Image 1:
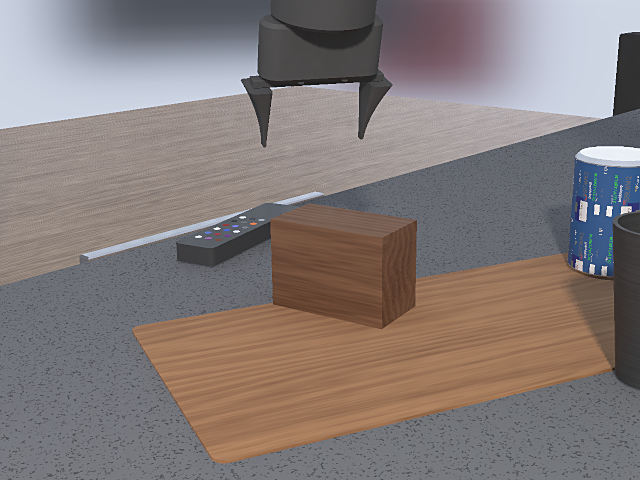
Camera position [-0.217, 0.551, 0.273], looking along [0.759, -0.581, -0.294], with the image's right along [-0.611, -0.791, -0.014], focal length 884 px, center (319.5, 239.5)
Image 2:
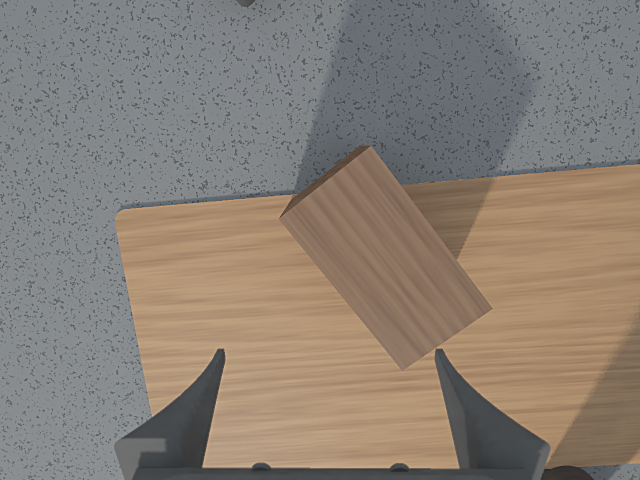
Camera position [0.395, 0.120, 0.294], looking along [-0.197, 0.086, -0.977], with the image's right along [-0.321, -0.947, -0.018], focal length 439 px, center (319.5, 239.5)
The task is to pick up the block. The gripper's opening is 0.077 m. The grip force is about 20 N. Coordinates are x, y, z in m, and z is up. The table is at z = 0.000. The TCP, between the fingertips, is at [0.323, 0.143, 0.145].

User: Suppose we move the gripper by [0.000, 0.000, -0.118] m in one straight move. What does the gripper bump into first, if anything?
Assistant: The block
